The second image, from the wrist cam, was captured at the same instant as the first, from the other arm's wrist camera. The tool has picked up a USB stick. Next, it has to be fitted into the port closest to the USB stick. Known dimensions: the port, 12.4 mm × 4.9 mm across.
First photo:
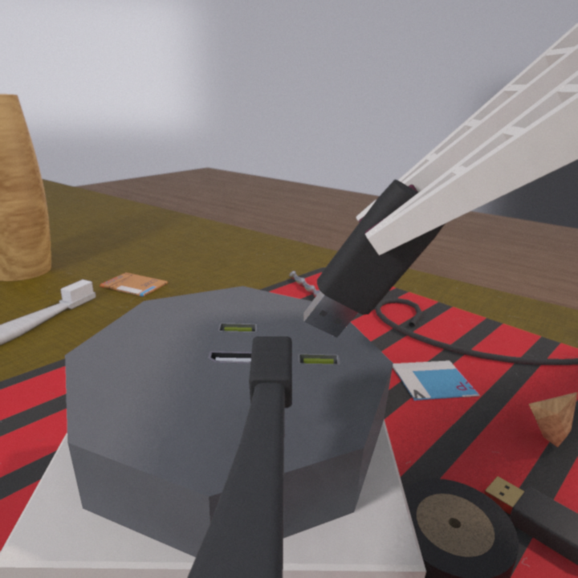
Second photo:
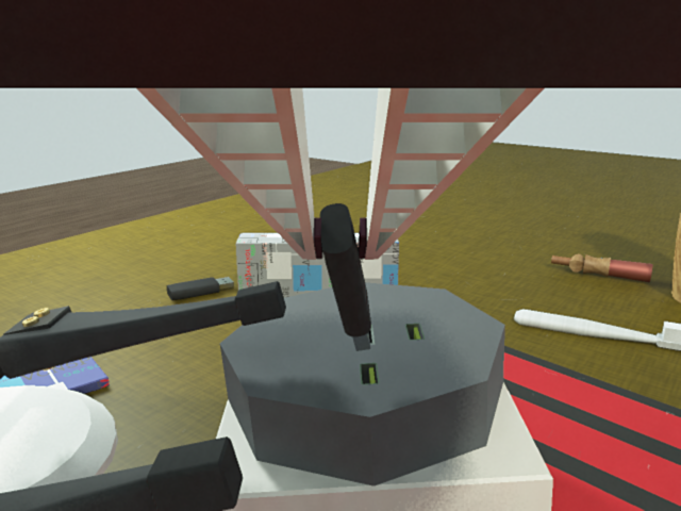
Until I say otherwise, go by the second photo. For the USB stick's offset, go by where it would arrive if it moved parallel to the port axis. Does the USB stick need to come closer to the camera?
Yes.
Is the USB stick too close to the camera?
No.
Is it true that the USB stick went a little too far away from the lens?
Yes
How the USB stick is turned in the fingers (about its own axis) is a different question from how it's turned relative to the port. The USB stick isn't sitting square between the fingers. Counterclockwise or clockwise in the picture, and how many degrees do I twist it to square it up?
Clockwise, 4°
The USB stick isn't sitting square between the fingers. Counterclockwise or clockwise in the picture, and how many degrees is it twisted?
Counterclockwise, 4°
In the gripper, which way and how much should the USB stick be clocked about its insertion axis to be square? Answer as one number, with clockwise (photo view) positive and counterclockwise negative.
4°
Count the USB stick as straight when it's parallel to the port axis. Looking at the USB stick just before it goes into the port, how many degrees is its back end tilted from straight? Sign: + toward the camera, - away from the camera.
+29°
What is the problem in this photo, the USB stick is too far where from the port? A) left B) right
A
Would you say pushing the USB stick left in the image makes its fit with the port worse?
Yes
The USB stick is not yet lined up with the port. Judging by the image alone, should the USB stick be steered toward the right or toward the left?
Toward the right
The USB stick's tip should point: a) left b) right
a
